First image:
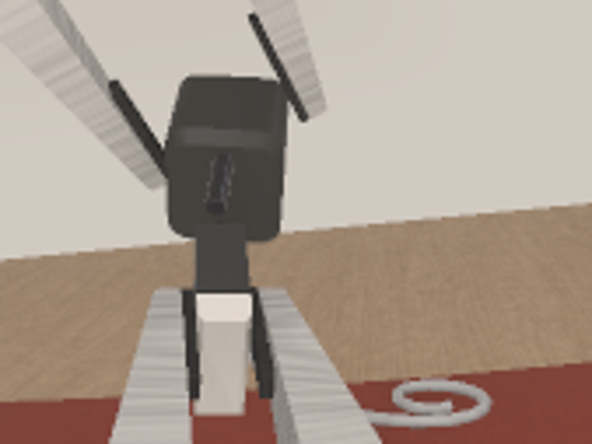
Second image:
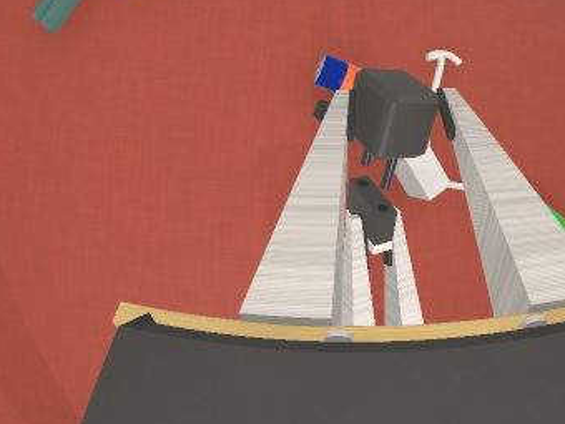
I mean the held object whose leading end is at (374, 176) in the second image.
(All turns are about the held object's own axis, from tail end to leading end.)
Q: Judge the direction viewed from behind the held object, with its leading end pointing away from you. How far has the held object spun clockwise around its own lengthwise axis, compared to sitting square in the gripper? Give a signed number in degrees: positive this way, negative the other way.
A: -26
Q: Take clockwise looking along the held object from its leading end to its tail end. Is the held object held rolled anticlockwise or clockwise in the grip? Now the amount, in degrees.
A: Clockwise, 26°
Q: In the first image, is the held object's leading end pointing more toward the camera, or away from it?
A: Toward
